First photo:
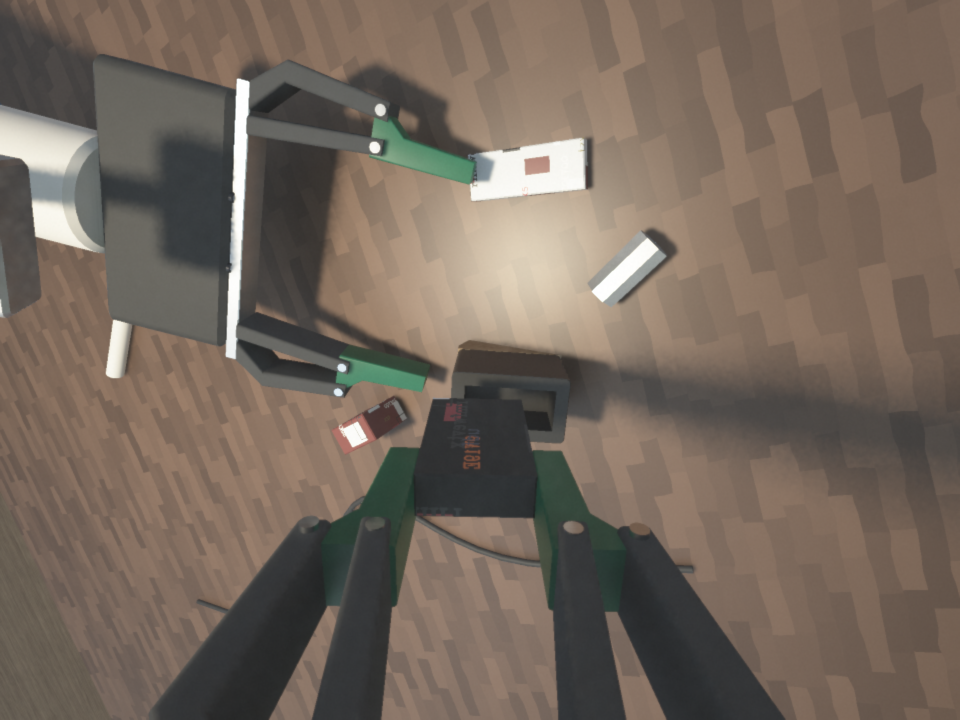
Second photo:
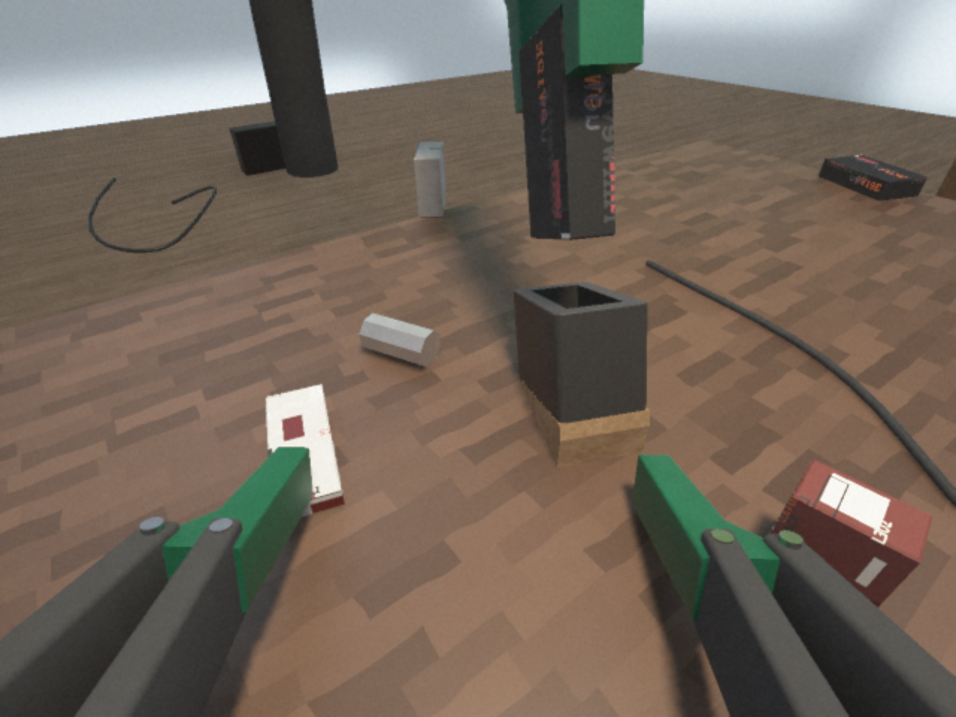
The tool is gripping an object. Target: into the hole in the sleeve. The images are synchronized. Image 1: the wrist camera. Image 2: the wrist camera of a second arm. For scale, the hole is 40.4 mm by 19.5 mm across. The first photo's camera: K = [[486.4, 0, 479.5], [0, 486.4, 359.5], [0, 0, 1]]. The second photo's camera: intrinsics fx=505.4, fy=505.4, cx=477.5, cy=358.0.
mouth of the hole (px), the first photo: [508, 408]
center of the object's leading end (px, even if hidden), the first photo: [476, 414]
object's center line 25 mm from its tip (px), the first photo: [476, 443]
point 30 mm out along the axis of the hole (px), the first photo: [510, 439]
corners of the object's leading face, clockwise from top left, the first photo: [434, 398], [519, 400], [518, 429], [434, 428]
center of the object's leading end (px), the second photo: [569, 237]
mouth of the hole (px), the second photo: [572, 295]
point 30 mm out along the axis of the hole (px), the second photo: [569, 208]
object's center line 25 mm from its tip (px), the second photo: [565, 153]
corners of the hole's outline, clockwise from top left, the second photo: [530, 290], [577, 284], [624, 301], [566, 309]
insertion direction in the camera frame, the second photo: [0.09, 0.95, 0.29]
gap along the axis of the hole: 21.6 mm
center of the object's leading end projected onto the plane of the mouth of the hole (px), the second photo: [571, 304]
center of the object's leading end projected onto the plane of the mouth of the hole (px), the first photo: [478, 394]
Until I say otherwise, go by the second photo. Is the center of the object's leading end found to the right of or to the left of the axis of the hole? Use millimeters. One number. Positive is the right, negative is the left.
-0.5
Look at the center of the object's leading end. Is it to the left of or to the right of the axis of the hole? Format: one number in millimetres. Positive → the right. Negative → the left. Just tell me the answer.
-0.5
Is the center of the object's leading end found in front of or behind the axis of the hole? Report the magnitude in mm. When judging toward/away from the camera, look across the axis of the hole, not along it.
in front, 14.9 mm
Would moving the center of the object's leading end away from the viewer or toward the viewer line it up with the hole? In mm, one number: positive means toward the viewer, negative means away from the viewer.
-14.9
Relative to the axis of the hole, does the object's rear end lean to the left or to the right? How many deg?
left, 1°
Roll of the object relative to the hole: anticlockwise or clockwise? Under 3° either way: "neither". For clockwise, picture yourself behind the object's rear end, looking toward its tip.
neither
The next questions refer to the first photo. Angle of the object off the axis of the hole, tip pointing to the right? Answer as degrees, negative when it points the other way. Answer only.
-2
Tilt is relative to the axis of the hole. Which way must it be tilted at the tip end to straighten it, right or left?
right
